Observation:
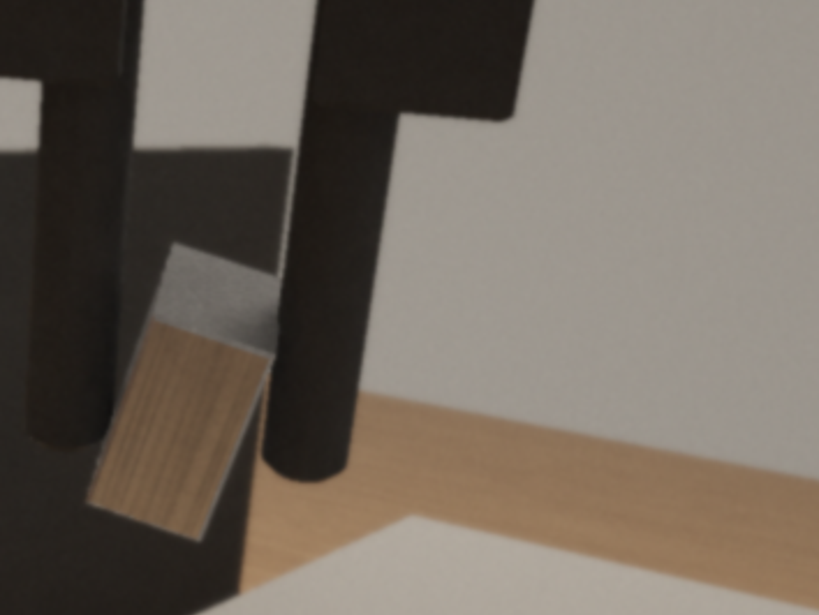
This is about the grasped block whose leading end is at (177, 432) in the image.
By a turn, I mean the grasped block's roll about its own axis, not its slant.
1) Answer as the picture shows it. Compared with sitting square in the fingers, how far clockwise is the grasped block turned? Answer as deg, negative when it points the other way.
14
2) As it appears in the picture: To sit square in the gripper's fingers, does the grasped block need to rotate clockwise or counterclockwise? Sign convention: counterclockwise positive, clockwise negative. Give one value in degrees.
14
